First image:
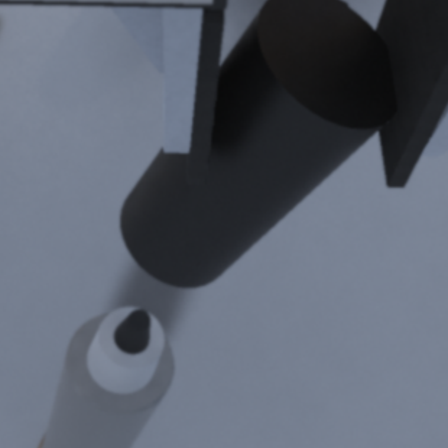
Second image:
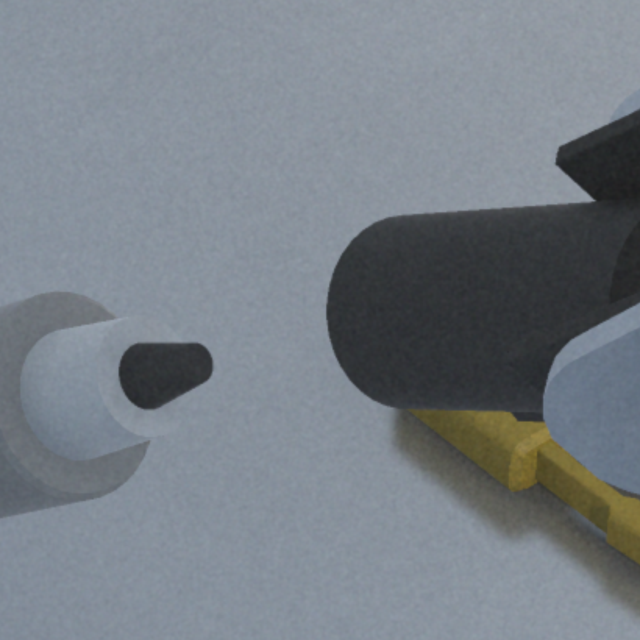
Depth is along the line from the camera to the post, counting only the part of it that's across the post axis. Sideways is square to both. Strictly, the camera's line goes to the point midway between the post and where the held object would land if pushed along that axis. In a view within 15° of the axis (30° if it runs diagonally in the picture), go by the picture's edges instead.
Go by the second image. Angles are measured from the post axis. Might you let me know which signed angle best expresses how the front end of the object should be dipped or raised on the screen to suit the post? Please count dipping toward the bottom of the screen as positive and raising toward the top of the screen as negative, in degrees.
+8°
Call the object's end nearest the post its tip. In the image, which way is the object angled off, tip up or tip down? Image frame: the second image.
Tip up
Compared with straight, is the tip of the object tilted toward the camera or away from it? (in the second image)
The tip is tilted 9° away from the camera.
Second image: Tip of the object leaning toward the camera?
No
